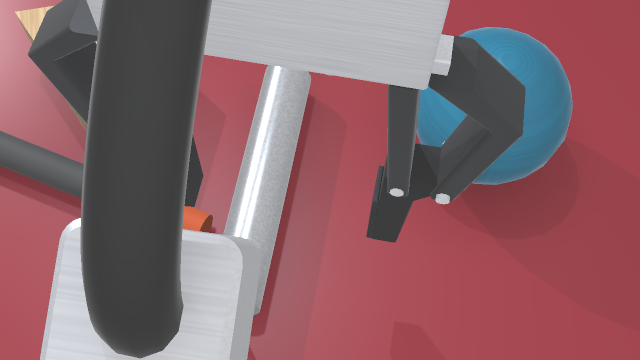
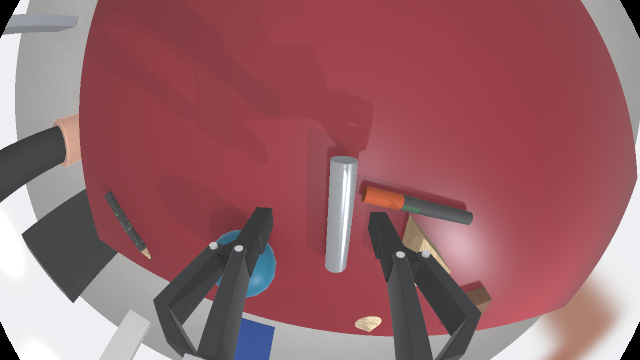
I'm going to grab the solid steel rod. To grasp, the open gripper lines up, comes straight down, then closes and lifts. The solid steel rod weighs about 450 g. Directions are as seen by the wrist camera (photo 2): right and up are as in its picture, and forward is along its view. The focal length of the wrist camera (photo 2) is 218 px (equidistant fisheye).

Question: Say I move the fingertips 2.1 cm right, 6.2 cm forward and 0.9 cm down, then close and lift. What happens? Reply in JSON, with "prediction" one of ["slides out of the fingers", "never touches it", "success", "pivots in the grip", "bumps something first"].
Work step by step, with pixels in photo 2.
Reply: Open fingertips: [307, 215] and [375, 217]
Their height above the table: 1.3 cm
Way in: clear.
The fingers overlap it by 1.1 cm from their tips.
Width at the pads: 2.3 cm
Once gripped, the pads press on it about 5° from head-on.
Weight: about 450 g
Center of mass: [339, 220], 0.5 cm horizontally from the middle of where it's gripped
The pads can hold that.
Answer: {"prediction": "success"}

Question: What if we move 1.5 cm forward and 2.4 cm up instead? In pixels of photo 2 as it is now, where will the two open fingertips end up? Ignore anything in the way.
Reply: [276, 182] and [365, 185]

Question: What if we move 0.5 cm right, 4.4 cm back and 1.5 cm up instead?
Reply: [264, 201] and [398, 206]
